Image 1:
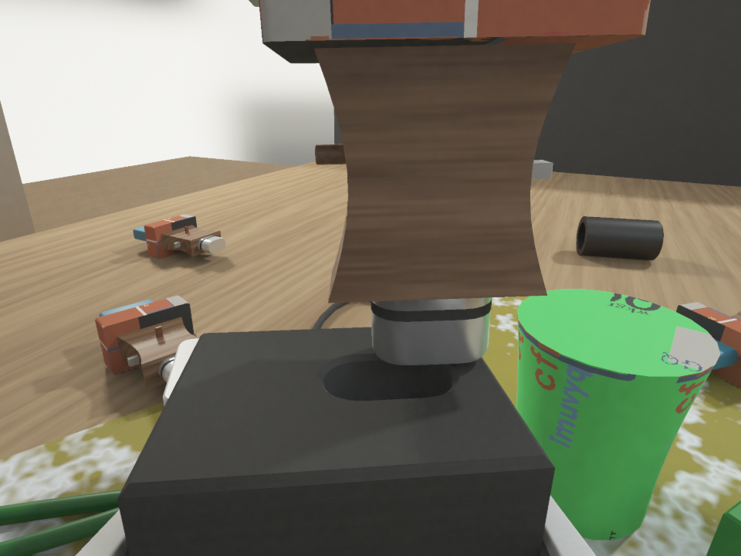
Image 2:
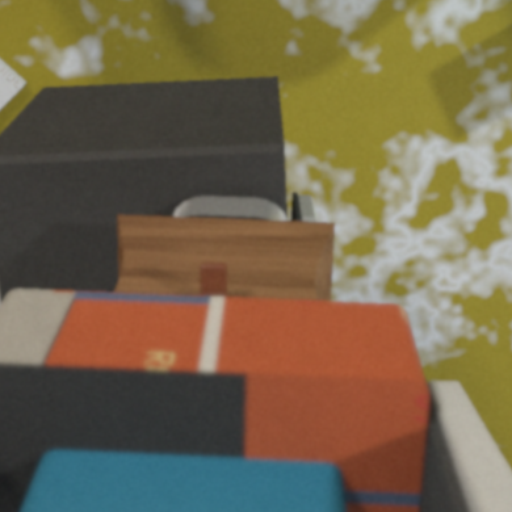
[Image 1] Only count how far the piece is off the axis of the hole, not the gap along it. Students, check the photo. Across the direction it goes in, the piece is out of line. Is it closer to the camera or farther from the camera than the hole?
Farther
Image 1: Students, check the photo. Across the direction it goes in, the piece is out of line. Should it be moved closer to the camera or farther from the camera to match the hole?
Closer
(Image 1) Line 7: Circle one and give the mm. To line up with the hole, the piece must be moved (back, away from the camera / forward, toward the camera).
Forward, toward the camera, 5.4 mm
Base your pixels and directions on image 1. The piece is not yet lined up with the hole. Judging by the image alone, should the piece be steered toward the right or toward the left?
Toward the left
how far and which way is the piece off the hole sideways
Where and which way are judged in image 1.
5.2 mm right
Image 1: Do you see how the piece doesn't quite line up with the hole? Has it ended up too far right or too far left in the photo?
It's ended up too far right.
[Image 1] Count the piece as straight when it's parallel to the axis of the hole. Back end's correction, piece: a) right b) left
a
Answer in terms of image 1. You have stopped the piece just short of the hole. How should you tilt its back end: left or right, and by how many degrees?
Right, 2°
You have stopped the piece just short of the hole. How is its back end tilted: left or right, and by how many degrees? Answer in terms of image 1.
Left, 2°
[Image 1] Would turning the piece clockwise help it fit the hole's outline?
No.
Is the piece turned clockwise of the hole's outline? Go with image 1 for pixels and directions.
Yes.
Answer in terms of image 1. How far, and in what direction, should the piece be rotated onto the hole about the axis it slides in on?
4 degrees counterclockwise
